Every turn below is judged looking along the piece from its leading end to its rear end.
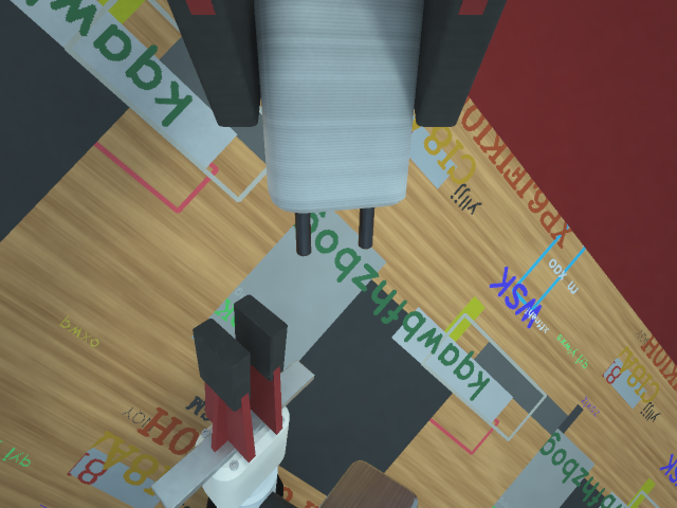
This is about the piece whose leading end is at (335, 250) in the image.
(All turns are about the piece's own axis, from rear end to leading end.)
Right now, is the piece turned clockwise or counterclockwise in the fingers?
Clockwise
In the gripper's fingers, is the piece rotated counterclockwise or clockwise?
Clockwise
